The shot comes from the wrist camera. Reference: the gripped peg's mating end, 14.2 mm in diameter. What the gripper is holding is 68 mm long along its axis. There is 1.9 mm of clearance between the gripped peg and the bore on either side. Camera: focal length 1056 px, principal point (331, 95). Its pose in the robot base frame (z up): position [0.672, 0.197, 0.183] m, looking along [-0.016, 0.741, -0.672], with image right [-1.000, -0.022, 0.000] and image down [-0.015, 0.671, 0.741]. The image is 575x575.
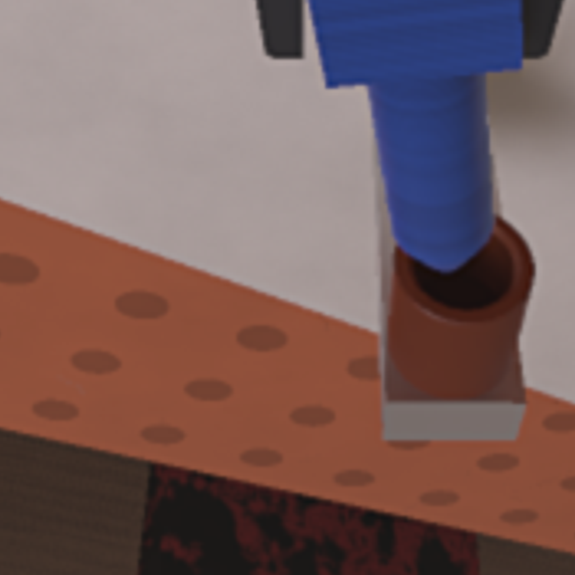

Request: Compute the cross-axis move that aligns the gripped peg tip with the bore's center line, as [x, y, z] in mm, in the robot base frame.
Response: [-6.8, -0.1, -18.1]

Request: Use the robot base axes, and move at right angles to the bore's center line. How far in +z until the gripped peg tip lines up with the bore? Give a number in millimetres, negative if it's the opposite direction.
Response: -18.1

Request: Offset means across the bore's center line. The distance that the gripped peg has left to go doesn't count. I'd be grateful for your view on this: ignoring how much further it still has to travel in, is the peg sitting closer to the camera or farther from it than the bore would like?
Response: closer

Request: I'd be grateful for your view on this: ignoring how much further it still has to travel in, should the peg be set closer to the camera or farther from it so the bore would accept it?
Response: farther

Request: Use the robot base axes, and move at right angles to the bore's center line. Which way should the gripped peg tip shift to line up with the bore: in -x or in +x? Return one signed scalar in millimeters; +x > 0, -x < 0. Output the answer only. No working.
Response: -6.8

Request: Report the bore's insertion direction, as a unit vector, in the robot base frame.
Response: [-0.02, 1.00, 0.00]
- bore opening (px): (463, 261)
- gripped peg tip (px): (446, 255)
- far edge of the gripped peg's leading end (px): (448, 240)
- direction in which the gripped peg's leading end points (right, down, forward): [0.14, 0.68, 0.72]
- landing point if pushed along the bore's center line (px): (431, 355)
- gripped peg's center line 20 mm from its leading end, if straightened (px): (458, 169)
